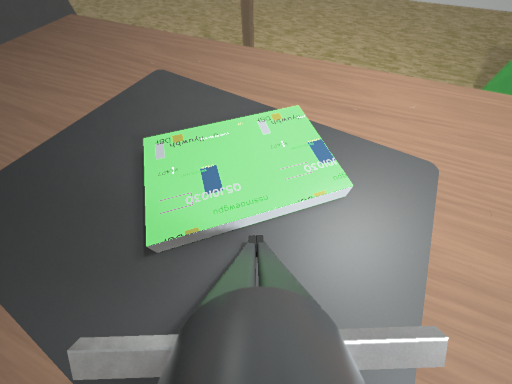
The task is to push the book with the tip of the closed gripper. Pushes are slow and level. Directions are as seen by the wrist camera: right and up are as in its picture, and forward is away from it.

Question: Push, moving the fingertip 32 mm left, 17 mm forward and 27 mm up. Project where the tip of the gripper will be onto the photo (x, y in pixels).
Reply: (222, 208)

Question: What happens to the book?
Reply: It slides, and turns clockwise by about 15° (seen from above).
